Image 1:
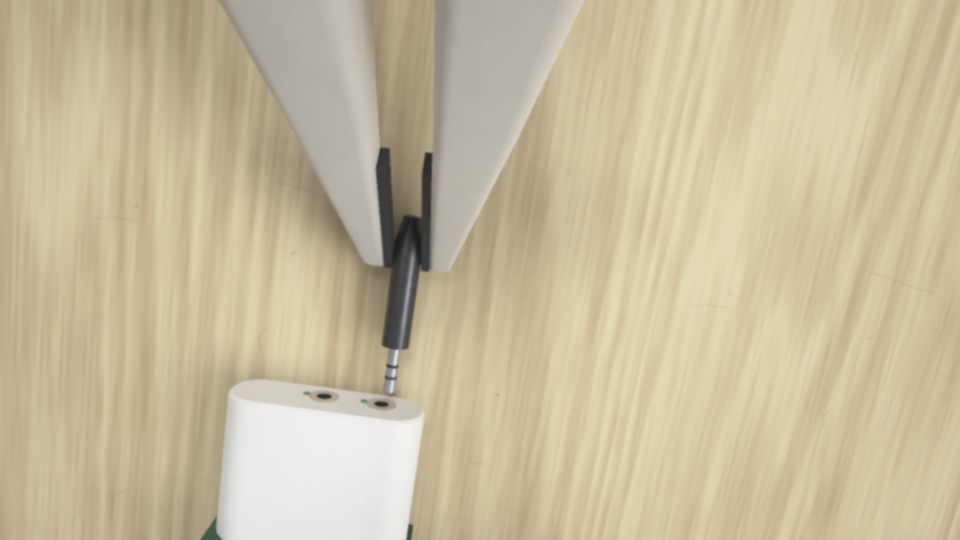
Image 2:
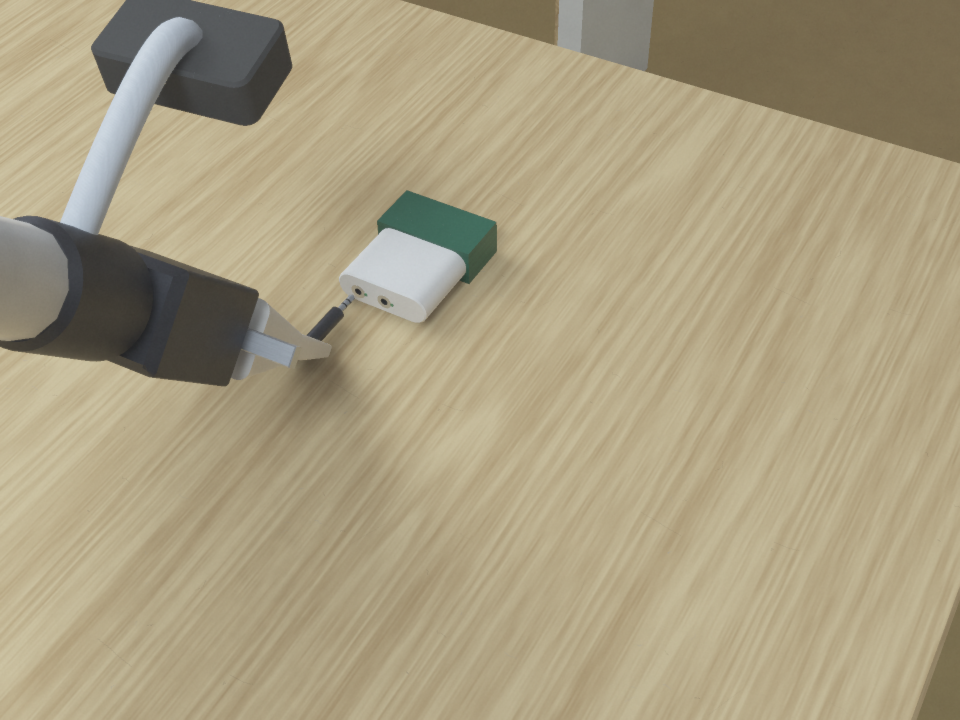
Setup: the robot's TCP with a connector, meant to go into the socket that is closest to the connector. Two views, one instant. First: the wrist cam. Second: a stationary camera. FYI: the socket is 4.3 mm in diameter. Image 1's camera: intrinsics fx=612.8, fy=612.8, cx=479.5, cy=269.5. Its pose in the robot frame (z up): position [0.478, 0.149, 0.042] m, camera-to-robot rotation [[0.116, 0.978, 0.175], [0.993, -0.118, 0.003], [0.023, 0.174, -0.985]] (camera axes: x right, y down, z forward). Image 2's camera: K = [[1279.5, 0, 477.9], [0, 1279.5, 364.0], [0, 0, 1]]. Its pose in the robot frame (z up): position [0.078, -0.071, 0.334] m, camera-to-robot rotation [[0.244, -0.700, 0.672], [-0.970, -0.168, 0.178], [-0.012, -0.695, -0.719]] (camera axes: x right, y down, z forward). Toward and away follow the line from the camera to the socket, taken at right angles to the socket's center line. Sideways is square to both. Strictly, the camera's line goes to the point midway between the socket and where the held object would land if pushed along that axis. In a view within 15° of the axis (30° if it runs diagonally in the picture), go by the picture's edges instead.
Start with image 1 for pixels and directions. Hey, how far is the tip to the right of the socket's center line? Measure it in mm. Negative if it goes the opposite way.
1.6

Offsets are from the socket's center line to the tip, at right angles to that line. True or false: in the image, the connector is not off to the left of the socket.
True

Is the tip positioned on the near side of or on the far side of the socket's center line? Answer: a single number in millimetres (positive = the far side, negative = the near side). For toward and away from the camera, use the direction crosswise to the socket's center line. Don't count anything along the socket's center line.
1.3

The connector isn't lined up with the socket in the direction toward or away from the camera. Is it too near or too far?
Too far

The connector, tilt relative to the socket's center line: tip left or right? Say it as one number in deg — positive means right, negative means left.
0.0
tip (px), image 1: [388, 392]
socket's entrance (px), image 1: [381, 404]
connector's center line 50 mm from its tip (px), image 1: [412, 219]
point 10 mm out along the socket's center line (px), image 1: [385, 370]
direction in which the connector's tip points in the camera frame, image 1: [-0.15, 0.97, 0.17]
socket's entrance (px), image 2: [358, 291]
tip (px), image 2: [352, 296]
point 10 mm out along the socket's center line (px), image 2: [347, 302]
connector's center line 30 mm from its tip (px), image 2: [320, 331]
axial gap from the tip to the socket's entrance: 3.3 mm
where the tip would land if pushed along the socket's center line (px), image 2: [356, 292]
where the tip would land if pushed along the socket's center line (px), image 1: [387, 403]
